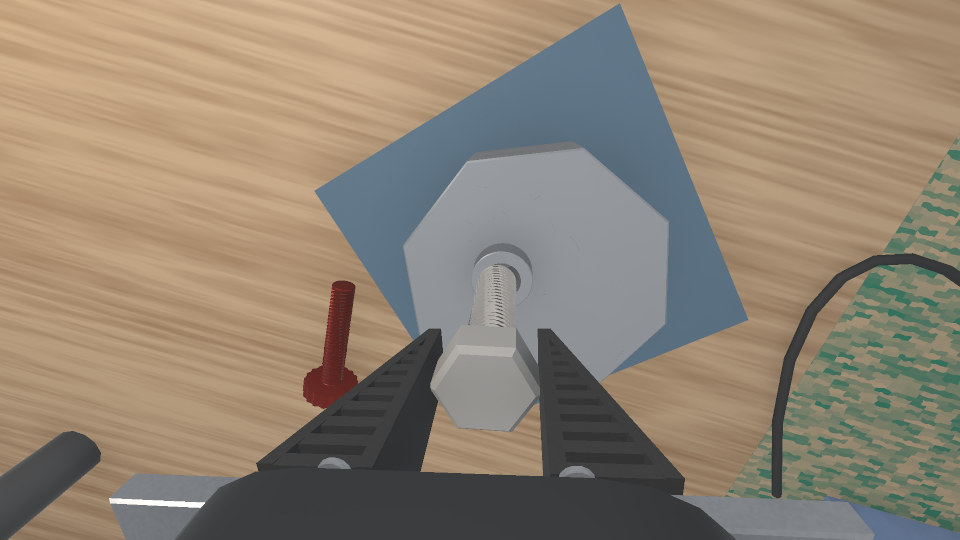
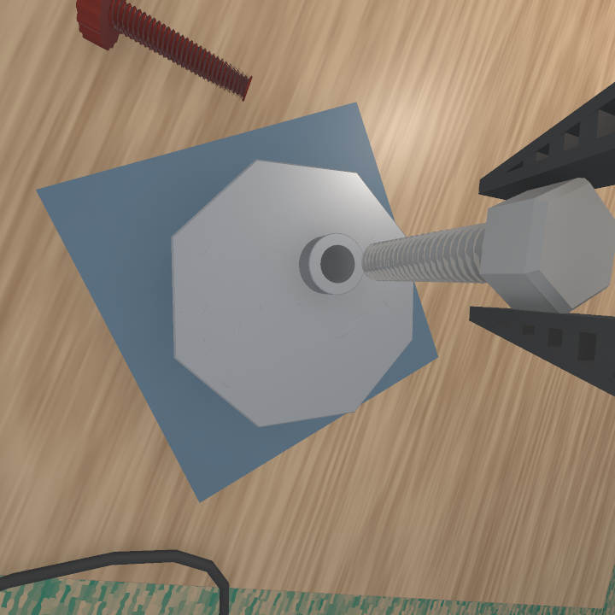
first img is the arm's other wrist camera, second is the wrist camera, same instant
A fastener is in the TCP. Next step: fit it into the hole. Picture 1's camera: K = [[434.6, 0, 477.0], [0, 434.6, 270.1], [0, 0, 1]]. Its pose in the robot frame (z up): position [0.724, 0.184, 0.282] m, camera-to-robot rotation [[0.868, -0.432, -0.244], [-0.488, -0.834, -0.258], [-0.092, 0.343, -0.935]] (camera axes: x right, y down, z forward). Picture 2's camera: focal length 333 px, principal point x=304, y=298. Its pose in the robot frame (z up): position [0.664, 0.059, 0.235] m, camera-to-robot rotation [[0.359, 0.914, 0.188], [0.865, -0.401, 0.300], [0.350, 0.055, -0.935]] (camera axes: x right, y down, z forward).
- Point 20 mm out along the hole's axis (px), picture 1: x=499, y=299
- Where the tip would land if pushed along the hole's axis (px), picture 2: x=352, y=263
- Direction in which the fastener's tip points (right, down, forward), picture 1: [0.09, -0.35, 0.93]
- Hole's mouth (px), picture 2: x=338, y=264
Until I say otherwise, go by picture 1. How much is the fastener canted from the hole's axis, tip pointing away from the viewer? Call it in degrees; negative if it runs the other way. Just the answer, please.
0
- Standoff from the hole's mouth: 20.5 mm
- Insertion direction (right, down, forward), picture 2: [-0.35, -0.06, 0.94]
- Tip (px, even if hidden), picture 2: x=377, y=261
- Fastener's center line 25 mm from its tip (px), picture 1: x=494, y=309
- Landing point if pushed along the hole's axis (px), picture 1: x=499, y=265
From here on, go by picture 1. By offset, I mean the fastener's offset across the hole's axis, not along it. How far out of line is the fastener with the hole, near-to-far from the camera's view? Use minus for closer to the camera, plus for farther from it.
-7.4 mm
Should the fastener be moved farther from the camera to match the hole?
Yes
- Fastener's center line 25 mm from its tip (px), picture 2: x=418, y=258
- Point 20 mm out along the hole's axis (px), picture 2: x=360, y=262
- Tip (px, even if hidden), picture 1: x=497, y=282
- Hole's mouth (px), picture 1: x=501, y=281
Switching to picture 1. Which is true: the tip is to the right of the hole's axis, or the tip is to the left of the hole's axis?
Left
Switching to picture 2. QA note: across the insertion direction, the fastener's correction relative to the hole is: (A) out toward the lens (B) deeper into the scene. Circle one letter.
A
